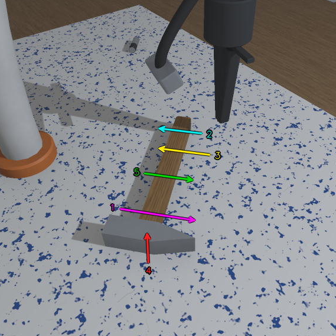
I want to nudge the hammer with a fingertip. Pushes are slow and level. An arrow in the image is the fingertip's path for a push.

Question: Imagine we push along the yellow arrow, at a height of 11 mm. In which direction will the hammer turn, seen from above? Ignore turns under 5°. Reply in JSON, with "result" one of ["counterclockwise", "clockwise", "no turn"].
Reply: {"result": "counterclockwise"}
